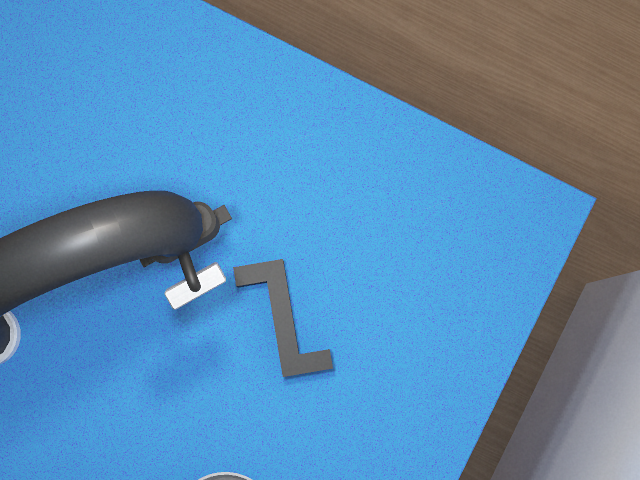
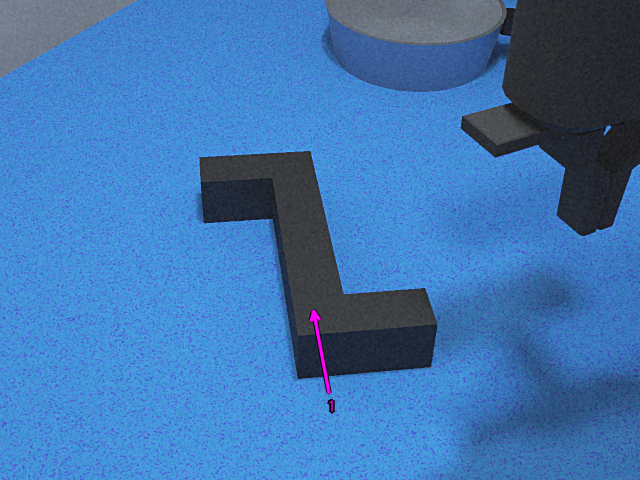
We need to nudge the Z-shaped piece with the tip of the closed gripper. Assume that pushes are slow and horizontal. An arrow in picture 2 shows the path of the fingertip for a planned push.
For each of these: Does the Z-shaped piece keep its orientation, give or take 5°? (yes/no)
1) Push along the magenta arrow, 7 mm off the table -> yes
